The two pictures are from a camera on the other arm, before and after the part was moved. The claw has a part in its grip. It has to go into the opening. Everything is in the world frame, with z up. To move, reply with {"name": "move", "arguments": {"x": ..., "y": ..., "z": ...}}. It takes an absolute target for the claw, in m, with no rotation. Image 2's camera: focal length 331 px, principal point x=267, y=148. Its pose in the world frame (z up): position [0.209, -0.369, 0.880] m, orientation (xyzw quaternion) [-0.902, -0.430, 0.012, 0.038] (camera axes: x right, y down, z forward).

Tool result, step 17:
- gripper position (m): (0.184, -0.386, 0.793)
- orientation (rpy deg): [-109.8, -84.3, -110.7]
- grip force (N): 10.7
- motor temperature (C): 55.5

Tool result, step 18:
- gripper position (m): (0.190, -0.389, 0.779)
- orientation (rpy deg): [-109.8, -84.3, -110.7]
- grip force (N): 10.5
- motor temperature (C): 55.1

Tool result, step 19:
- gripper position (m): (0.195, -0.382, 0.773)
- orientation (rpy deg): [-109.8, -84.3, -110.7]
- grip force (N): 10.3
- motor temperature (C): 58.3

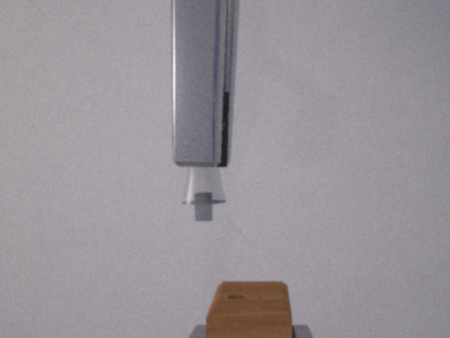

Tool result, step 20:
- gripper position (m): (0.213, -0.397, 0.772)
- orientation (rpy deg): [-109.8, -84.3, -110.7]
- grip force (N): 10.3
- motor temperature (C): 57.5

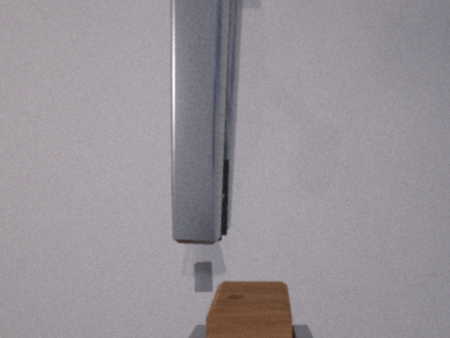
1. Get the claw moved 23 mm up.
{"name": "move", "arguments": {"x": 0.213, "y": -0.397, "z": 0.795}}
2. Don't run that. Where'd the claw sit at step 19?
(0.195, -0.382, 0.773)
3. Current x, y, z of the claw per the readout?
(0.213, -0.397, 0.772)
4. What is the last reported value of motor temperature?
57.5 C
